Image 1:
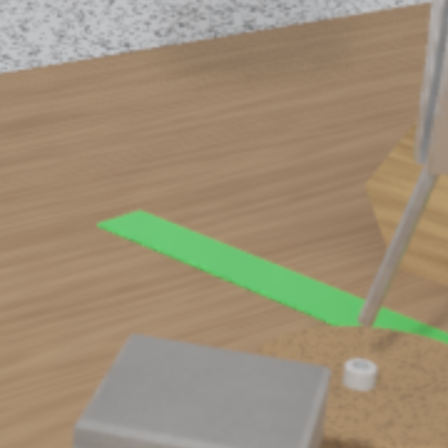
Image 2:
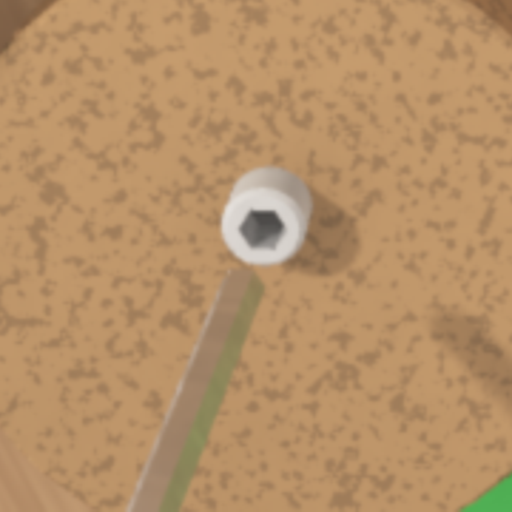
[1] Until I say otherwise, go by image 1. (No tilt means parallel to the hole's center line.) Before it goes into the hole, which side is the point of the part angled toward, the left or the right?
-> It's angled toward the left.
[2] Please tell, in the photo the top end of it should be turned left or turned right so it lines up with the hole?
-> left
